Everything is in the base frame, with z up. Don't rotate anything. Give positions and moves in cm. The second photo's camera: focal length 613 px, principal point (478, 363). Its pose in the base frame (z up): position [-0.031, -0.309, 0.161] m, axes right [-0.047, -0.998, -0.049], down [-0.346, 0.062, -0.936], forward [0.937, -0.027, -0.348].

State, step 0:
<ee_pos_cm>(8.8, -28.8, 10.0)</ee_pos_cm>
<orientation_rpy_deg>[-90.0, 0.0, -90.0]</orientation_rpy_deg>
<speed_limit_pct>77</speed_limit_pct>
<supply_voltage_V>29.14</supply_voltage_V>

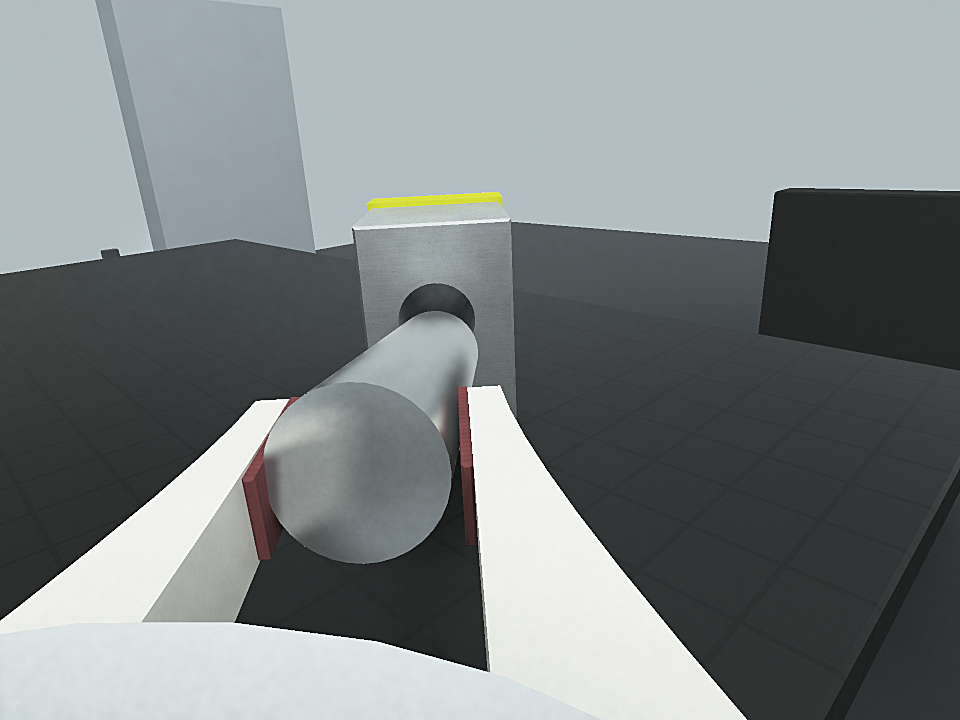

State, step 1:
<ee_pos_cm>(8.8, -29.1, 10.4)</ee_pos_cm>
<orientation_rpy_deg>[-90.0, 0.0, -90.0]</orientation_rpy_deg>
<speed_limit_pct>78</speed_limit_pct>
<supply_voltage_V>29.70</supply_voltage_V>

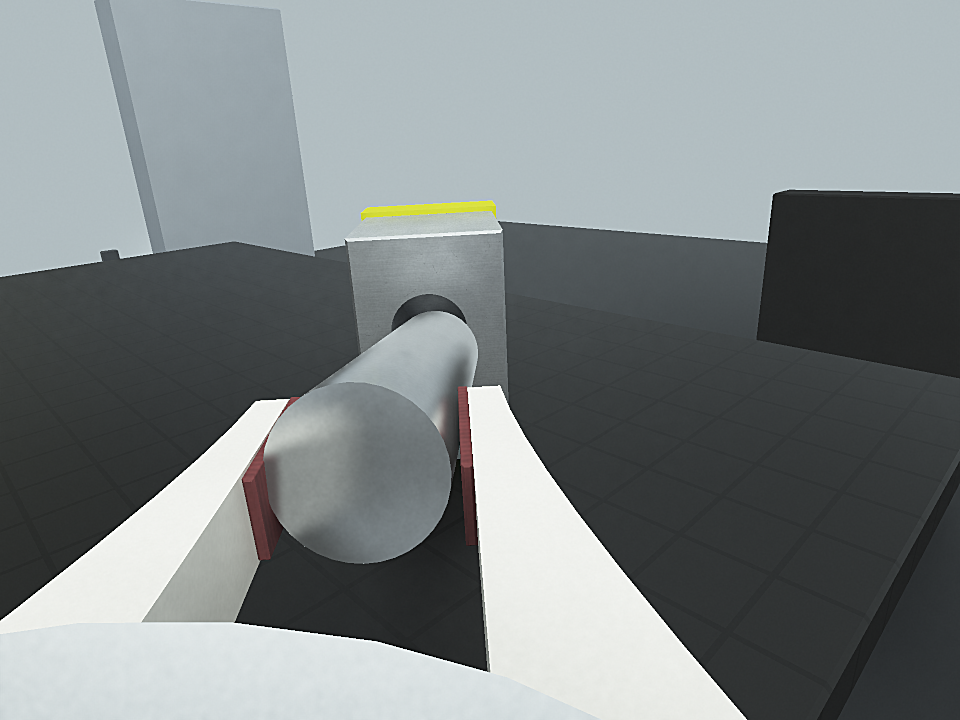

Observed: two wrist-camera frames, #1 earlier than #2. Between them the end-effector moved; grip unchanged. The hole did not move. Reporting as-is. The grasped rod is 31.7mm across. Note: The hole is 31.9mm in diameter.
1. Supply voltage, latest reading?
29.70 V
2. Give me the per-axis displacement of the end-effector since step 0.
(0.0, -0.3, 0.4)
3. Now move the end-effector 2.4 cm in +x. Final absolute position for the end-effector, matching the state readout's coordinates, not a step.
(11.2, -29.1, 10.4)
